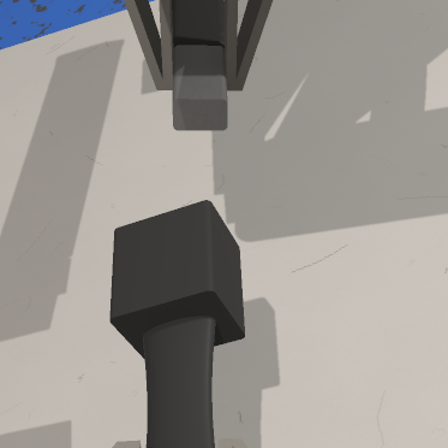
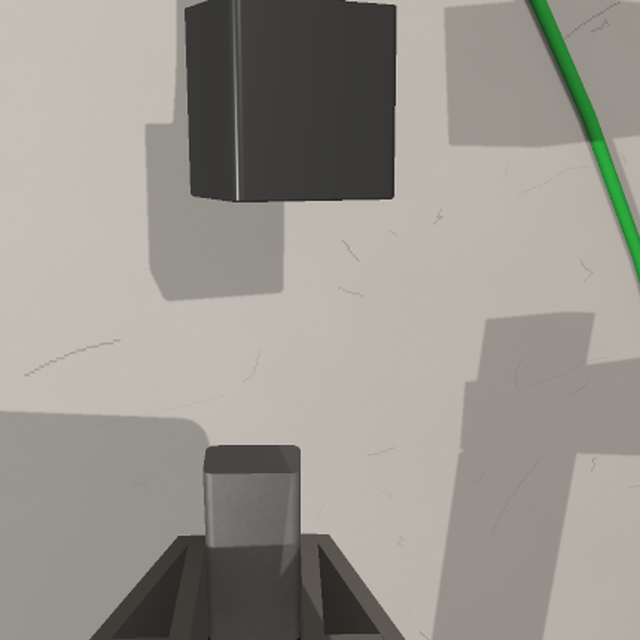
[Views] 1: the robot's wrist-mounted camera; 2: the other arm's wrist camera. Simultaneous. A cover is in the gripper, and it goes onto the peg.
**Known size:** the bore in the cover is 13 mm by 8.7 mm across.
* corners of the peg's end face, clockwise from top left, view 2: (206, 445), (300, 444), (301, 473), (202, 474)
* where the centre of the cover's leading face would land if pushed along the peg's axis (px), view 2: (290, 425)
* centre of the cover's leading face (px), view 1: (178, 239)
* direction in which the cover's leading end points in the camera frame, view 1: [-0.06, -0.81, 0.58]
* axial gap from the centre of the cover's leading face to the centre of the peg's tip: 31.2 mm
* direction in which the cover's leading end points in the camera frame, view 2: [-0.01, 0.97, 0.24]
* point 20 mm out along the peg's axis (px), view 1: (201, 166)
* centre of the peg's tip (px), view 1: (200, 115)
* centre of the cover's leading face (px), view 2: (290, 197)
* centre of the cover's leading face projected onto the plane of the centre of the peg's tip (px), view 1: (179, 153)
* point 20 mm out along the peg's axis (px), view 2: (250, 309)
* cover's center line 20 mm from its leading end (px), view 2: (289, 26)
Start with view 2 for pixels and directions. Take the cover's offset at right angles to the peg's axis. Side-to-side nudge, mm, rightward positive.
-5.1 mm
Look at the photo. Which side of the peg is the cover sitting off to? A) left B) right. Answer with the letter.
B
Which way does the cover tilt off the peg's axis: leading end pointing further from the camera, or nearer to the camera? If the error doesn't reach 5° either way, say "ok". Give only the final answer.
nearer
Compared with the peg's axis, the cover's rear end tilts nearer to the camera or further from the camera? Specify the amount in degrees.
further, 10°
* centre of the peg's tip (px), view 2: (252, 459)
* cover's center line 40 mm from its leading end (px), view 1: (179, 412)
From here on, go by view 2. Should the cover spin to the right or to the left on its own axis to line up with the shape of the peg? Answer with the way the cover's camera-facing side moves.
left
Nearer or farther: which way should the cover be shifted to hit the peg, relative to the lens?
Nearer
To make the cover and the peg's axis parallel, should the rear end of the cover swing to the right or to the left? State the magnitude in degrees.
0°
